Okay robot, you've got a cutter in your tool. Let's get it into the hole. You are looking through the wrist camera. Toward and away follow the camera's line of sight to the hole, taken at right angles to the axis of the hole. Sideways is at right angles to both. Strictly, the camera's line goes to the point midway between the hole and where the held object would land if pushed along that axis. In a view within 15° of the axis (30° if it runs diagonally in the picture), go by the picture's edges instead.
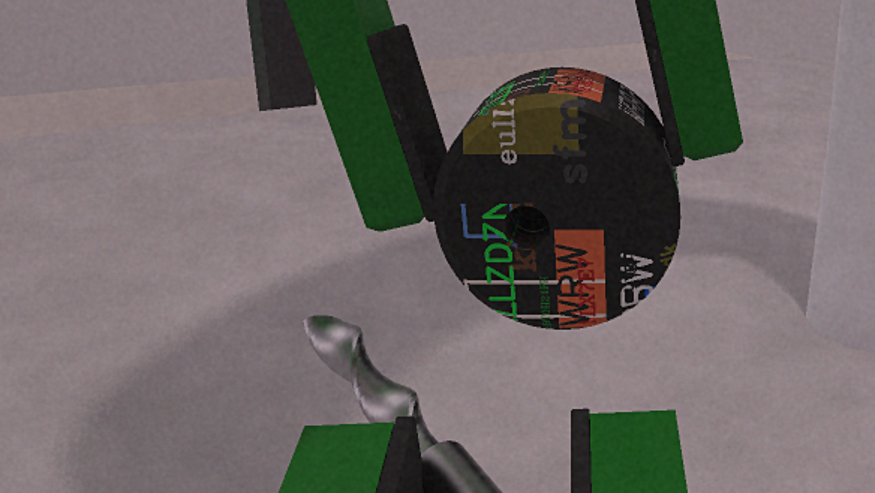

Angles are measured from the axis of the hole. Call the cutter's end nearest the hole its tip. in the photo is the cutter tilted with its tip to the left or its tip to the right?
left
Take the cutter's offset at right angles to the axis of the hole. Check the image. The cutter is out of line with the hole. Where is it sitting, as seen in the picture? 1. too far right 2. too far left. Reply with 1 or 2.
2
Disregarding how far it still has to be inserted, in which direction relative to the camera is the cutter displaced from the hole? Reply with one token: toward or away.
away
